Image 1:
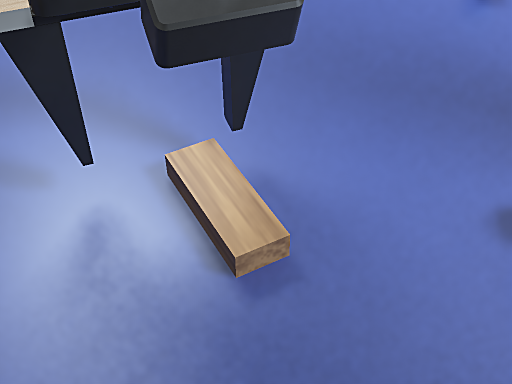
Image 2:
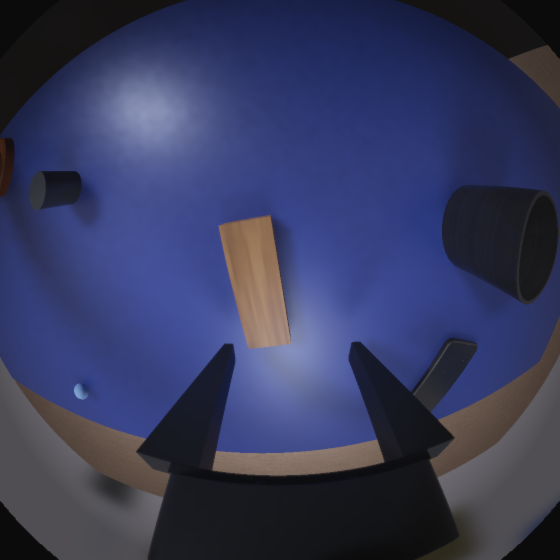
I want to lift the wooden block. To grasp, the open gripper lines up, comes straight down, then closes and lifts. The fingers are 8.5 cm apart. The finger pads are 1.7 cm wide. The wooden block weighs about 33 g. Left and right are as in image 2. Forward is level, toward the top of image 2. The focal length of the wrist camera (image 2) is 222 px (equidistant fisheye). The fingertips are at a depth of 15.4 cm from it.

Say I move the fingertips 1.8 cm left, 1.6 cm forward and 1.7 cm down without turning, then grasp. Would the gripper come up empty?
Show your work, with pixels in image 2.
Open fingertips: (213, 321) and (324, 321)
Their height above the table: 1.4 cm
Way in: clear.
The fingers overlap it by 0.4 cm from their tips.
Width at the pads: 3.7 cm
Once gripped, the pads press on it about 10° from head-on.
Weight: about 33 g
Center of mass: (258, 286), 2.8 cm horizontally from the middle of where it's gripped
The pads can hold that.
Answer: No.

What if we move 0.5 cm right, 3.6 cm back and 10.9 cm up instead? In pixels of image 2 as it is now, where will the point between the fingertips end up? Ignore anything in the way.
(309, 521)

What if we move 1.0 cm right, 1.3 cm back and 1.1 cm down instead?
(304, 355)

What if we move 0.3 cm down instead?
(292, 350)

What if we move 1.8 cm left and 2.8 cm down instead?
(269, 331)
